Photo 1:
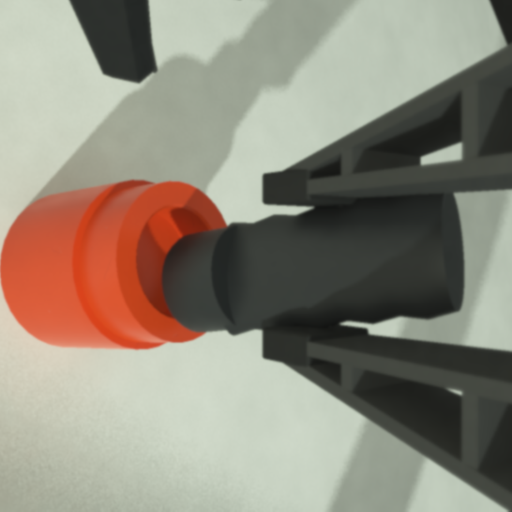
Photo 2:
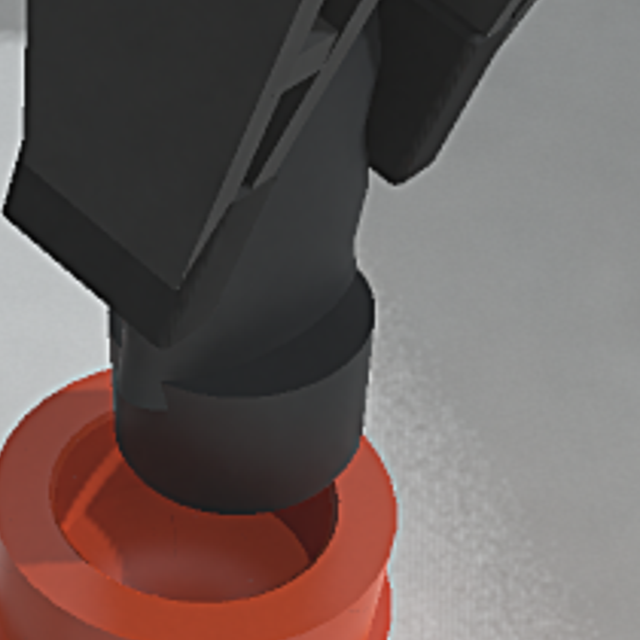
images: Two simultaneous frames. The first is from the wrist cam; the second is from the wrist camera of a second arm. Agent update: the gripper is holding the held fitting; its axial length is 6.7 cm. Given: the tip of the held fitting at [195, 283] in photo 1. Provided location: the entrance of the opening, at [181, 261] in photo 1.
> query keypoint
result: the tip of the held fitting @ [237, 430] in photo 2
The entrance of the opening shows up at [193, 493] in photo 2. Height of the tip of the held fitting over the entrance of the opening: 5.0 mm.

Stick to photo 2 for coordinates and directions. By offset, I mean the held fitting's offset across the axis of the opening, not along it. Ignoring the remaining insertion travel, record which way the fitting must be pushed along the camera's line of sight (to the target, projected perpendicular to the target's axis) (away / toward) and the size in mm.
Toward, 4.6 mm
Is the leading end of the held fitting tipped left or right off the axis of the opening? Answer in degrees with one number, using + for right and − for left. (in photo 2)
5
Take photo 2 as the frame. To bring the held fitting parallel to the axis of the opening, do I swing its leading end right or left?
Left
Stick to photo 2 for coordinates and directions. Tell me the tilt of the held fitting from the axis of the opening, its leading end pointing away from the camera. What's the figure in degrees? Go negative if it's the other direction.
1
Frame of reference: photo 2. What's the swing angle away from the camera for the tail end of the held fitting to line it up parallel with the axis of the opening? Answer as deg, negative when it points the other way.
1
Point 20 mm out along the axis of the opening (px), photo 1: [241, 256]
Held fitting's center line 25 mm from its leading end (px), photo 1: [278, 271]
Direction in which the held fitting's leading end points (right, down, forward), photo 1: [-0.85, 0.13, 0.51]
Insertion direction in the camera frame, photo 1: [-0.82, 0.07, 0.57]
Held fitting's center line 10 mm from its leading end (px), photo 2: [239, 352]
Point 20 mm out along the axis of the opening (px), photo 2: [213, 337]
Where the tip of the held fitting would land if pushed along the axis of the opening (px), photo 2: [232, 466]
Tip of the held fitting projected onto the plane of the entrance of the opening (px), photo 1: [180, 284]
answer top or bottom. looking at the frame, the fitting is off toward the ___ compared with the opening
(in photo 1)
bottom
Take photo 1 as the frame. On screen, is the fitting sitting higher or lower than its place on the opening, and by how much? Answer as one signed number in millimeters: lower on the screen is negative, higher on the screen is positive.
-5.7 mm
